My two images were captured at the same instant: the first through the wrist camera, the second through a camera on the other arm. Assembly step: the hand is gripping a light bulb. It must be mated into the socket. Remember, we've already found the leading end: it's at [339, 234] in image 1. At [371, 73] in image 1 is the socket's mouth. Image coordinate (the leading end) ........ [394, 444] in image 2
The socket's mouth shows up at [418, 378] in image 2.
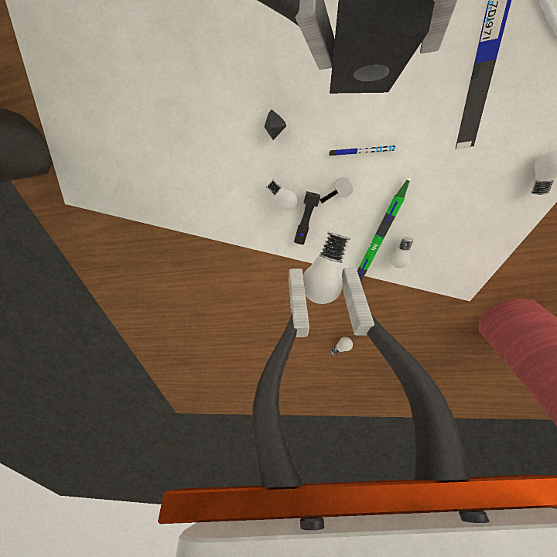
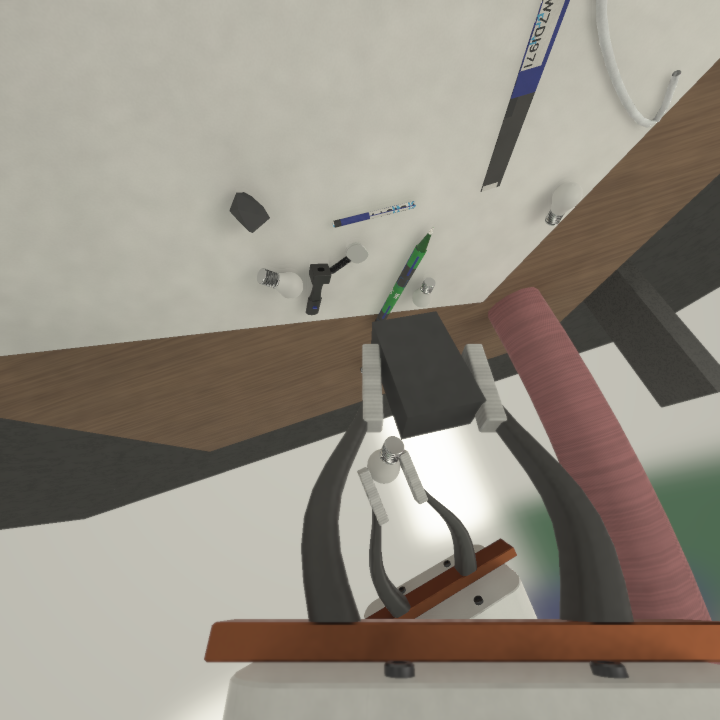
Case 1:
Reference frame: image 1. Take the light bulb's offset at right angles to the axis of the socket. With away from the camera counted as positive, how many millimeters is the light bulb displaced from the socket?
-2.5 mm
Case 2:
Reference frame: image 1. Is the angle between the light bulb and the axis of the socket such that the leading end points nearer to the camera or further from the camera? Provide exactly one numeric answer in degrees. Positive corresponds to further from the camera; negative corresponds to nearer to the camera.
8
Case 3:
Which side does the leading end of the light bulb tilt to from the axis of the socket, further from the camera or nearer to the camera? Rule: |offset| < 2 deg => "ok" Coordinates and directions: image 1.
Further
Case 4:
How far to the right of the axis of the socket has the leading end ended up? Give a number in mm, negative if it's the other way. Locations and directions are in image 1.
-4.1
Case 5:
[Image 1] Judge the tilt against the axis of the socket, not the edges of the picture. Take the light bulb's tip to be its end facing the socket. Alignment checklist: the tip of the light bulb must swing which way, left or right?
left
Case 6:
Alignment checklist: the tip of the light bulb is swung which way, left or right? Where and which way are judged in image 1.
right
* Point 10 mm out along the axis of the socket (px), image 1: [366, 104]
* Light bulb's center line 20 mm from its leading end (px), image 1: [325, 274]
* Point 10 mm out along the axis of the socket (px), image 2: [415, 391]
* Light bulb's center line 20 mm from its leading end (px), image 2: [385, 462]
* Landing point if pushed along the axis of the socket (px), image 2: [410, 385]
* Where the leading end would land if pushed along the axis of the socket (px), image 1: [360, 71]
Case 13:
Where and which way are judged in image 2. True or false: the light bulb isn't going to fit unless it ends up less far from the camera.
False
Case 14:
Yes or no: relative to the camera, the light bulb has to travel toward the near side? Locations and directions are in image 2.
No
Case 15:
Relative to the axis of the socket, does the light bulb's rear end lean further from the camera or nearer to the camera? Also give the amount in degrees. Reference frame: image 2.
Nearer, 13 deg
